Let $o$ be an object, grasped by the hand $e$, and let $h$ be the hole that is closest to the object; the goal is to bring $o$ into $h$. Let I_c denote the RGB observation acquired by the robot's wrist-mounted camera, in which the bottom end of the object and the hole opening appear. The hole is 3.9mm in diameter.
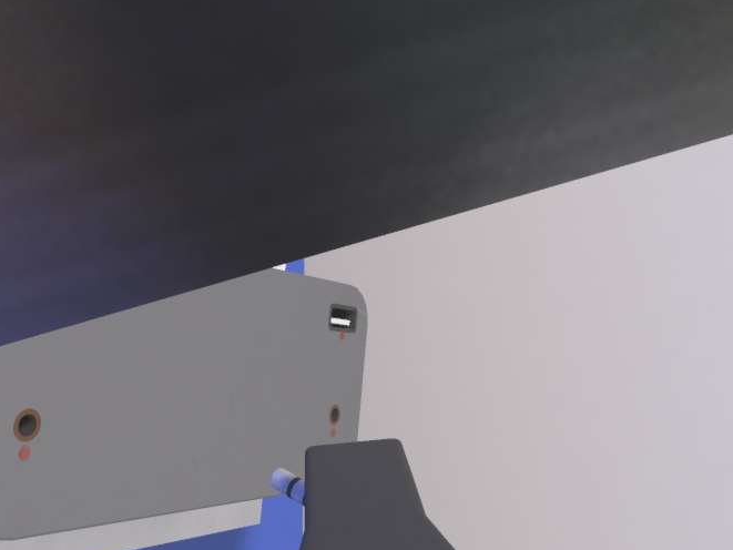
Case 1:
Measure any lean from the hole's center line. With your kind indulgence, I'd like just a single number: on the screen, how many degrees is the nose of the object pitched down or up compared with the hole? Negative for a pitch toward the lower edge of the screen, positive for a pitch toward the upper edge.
+15°
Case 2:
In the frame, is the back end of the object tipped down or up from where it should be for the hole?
down
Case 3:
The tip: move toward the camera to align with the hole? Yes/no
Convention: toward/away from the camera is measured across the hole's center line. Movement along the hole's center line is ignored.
Yes
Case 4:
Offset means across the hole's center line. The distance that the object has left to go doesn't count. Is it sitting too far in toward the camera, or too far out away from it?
Too far out away from it
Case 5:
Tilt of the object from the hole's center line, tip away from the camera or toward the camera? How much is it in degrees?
Away, 3°
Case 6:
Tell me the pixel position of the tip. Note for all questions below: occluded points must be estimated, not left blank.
(275, 476)
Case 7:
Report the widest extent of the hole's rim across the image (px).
23 px
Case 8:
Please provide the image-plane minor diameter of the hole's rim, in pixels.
18 px
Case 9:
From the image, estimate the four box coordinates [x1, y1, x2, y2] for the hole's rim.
[17, 414, 36, 436]
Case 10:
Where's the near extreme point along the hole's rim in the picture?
(18, 423)
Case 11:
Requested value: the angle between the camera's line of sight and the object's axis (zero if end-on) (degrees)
55°
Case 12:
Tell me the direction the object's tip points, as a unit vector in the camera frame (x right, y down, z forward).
[-0.75, -0.25, 0.61]
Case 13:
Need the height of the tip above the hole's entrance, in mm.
40.6 mm
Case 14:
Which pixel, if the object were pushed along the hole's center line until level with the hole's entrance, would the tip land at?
(101, 442)
